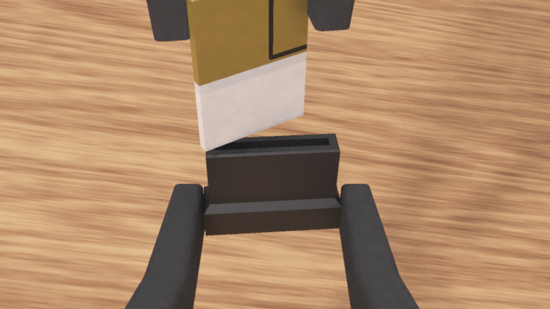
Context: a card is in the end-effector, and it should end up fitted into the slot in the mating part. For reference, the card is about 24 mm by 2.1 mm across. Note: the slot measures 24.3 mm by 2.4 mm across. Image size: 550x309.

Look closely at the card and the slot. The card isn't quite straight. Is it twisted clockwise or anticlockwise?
anticlockwise
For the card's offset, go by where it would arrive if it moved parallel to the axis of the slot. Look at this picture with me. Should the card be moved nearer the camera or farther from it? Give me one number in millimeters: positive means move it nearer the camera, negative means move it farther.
+2 mm
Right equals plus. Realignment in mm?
4 mm
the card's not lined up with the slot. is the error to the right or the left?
to the left
